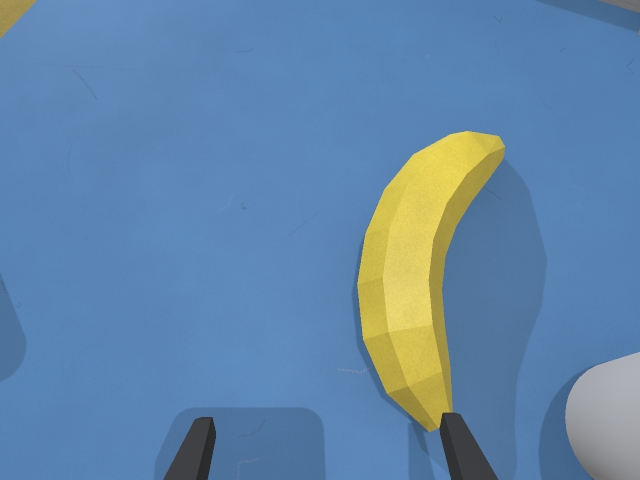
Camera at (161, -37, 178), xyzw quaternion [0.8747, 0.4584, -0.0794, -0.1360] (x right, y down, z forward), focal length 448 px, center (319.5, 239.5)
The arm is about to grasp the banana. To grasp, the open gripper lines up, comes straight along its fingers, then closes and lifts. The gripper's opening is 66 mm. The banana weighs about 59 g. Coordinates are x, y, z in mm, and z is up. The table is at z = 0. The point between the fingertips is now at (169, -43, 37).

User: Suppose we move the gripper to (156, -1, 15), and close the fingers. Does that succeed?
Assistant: Yes.

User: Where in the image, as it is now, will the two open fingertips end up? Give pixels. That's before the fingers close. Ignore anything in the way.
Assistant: (309, 315) and (491, 311)

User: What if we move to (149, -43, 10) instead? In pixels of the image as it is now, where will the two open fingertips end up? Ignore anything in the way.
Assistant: (204, 369) and (386, 365)

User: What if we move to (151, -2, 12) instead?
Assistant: (300, 308) and (478, 304)

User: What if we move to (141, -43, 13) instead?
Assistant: (191, 350) and (374, 346)
